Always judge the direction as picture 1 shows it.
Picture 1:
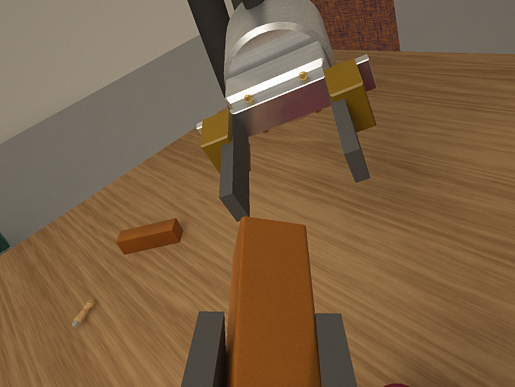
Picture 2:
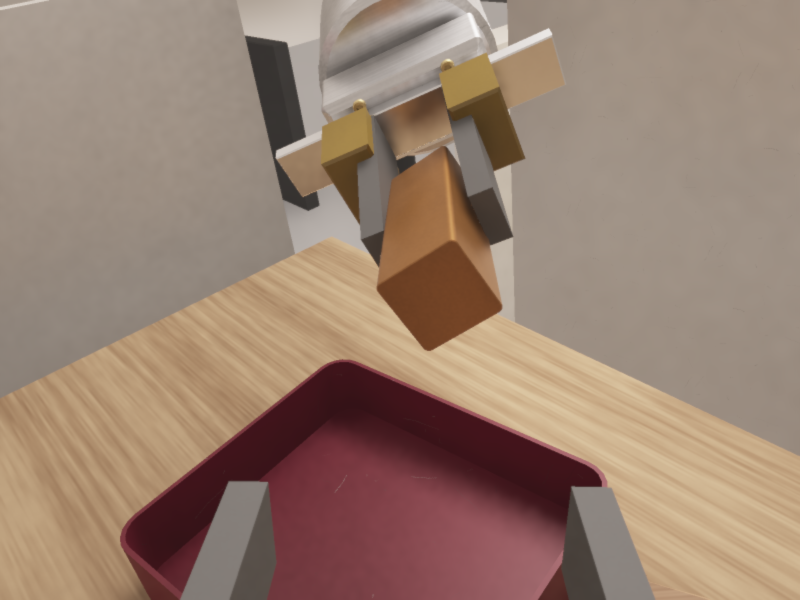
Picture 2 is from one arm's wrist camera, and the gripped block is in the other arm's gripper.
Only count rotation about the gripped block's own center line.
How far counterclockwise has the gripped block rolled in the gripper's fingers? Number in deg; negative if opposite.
-11.0
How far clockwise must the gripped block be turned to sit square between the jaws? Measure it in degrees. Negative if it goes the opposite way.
-11.0
